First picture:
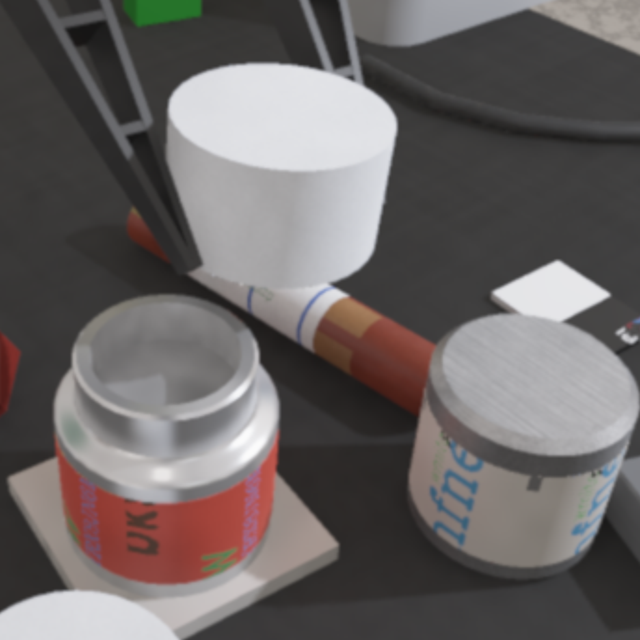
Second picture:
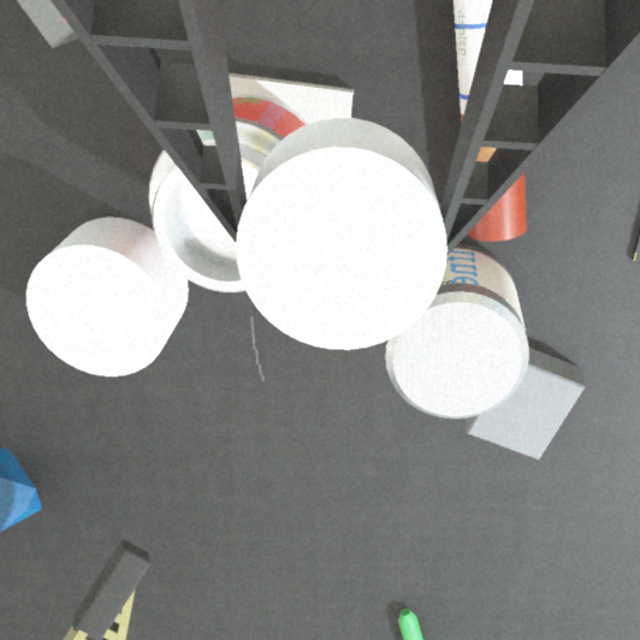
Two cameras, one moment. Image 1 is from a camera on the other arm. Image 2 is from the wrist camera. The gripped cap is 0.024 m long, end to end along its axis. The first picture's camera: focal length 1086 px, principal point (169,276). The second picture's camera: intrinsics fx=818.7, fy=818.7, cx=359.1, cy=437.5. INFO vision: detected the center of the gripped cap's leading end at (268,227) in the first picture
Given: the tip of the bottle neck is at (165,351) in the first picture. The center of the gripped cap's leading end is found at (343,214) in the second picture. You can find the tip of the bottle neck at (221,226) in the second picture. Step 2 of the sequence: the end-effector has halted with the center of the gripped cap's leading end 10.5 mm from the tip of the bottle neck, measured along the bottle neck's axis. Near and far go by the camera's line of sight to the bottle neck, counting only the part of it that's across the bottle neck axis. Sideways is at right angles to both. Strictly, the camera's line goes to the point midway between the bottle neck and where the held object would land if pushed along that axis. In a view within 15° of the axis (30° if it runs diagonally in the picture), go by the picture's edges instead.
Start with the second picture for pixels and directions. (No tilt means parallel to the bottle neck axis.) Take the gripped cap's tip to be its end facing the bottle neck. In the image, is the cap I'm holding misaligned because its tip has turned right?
No
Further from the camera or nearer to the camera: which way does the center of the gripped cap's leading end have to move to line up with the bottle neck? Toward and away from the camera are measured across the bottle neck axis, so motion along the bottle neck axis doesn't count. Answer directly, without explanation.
further
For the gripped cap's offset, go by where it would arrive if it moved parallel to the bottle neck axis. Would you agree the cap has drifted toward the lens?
Yes
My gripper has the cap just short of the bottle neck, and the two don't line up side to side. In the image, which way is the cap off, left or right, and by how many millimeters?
Right, 22.9 mm
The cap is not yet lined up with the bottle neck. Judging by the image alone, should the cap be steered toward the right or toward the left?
Toward the left
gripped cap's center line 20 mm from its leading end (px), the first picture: (279,132)
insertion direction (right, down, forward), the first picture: [0.01, 0.79, 0.62]
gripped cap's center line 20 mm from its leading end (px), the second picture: (342,248)
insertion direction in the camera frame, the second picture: [0.07, -0.55, 0.83]
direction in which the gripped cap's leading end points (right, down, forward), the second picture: [0.00, -0.55, 0.83]
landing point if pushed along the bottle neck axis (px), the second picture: (347,200)
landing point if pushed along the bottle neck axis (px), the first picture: (266,271)
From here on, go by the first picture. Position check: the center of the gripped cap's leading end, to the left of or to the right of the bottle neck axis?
right
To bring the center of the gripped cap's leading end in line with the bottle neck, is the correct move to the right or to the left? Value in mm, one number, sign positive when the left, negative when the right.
+18.2
